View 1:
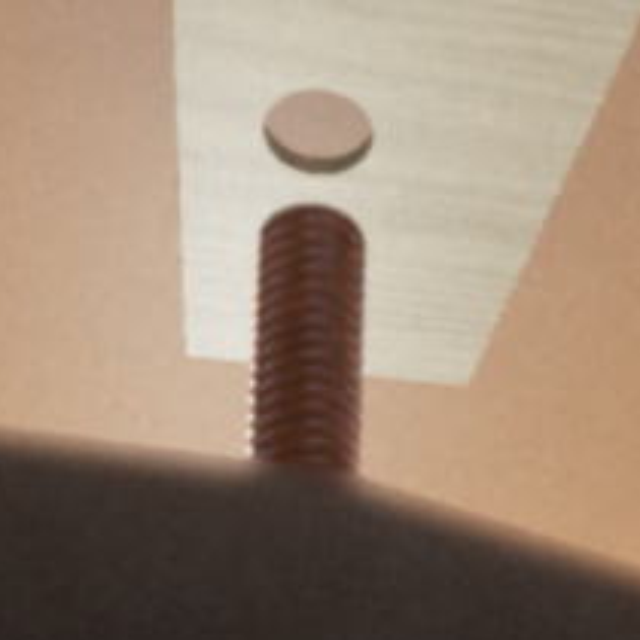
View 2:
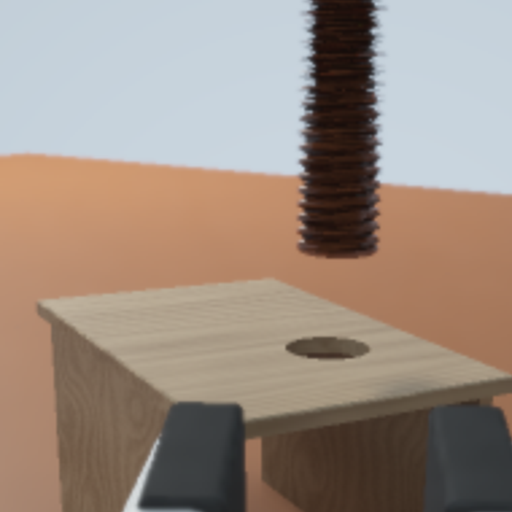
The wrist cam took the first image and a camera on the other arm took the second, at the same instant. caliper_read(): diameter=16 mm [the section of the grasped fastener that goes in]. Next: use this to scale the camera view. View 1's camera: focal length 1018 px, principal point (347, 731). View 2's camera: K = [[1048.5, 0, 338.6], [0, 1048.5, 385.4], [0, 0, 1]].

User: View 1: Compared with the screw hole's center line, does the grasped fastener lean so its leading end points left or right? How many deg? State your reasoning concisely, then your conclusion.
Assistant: Leading end at (312, 238)
30 mm back along its center line: (304, 429)
If it were straight, that would be at (302, 430)
The difference has a component of 2.5 px right
At about 7.29 px/mm, that's 2.5 / 7.29 = 0.3 mm
Its rear end leans asin(0.3 / 30) = 1° that way, so its leading end points left
Final answer: 1° left
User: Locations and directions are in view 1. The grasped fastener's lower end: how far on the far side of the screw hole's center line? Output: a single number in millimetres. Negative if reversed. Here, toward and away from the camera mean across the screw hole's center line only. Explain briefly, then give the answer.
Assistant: View 1: leading end at (312, 238), screw hole at (318, 134)
View 2: leading end at (337, 250), screw hole at (328, 347)
Let g be the gap along the axis, d the offset away from view 1's camera, and s the offset to the right in view 1
s ≈ -0.1 mm
In view 1 it looks 13.0 mm out along the axis: 0.74 g + 0.67 d = 13.0
In view 2 it looks 18.3 mm out along the axis: 0.96 g + 0.22 d - 0.15 s = 18.3
Solving: g = 19.5 mm, d = -2.2 mm
Final answer: -2.2
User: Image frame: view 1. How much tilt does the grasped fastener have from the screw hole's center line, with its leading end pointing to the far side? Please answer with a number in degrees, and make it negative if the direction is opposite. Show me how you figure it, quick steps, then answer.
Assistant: Leading end at (312, 238)
30 mm back along its center line: (304, 429)
If it were straight, that would be at (302, 430)
The difference has a component of 1.6 px to the near side
At about 3.56 px/mm, that's 1.6 / 3.56 = 0.4 mm
Its rear end leans asin(0.4 / 30) = 1° that way, so its leading end points to the far side
Final answer: 1
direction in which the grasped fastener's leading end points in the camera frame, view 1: [0.03, -0.98, 0.22]
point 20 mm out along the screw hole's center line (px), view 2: (330, 246)
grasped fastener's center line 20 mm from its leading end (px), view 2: (340, 142)
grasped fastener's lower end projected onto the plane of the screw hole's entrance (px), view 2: (335, 350)
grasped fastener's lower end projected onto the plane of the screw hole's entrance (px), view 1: (318, 122)
